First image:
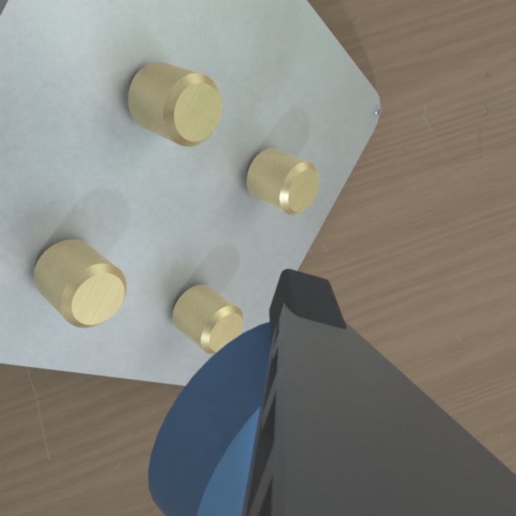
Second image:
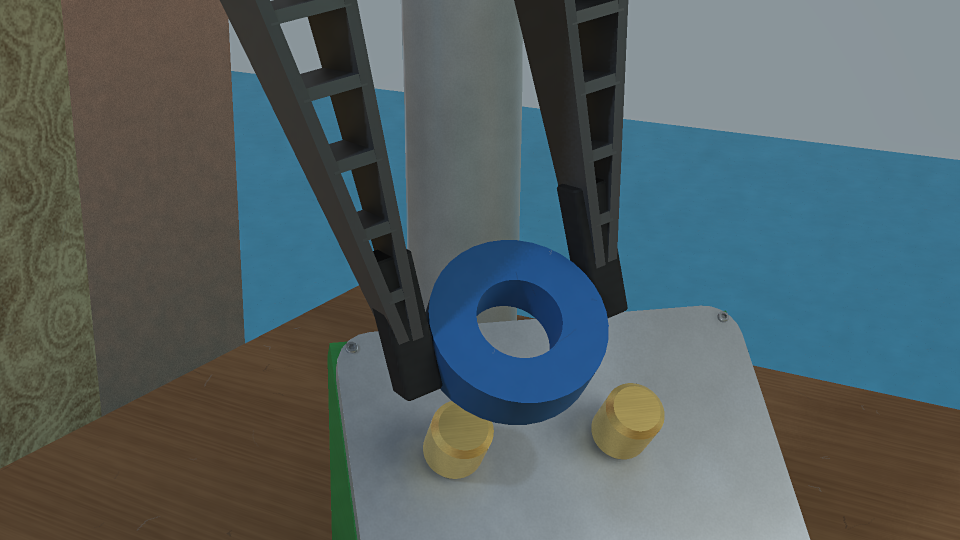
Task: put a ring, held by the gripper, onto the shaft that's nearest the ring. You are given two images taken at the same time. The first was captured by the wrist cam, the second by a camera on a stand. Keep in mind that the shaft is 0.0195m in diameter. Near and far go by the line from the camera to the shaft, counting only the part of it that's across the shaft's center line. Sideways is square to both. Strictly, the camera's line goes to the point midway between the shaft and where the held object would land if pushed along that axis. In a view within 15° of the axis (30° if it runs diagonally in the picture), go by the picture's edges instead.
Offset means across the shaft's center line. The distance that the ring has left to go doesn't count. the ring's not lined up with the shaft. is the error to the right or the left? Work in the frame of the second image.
to the right
